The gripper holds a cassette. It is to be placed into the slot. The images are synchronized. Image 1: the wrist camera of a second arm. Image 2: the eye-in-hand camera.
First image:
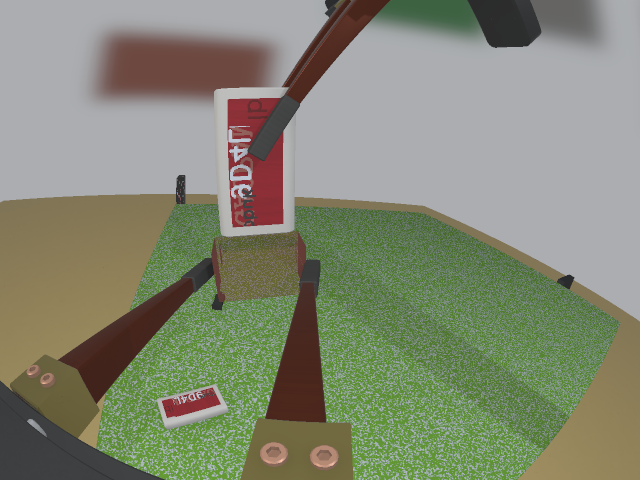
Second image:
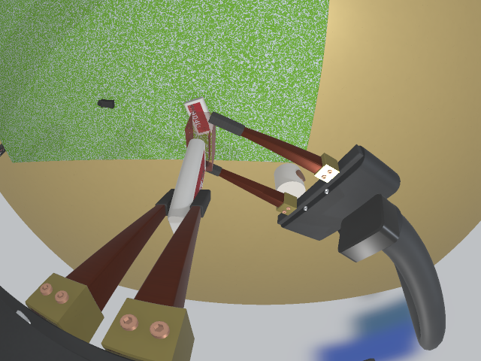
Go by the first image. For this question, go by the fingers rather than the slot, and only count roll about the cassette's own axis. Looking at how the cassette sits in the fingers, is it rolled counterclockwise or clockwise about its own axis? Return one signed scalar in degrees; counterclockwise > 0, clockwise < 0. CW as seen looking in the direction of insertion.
-5.8
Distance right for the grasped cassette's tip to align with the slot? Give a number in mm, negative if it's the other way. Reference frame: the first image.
0
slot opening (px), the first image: [257, 241]
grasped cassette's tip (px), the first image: [257, 230]
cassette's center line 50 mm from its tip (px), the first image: [255, 128]
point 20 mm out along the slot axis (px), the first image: [255, 203]
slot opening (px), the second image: [199, 151]
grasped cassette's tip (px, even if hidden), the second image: [197, 156]
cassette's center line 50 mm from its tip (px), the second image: [186, 206]
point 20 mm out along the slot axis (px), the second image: [195, 168]
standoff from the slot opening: 6 mm
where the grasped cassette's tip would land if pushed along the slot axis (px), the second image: [199, 151]
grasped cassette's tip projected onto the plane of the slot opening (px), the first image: [258, 241]
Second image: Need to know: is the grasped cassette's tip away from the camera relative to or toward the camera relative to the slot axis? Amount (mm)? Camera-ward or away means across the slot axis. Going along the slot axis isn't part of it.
0 mm
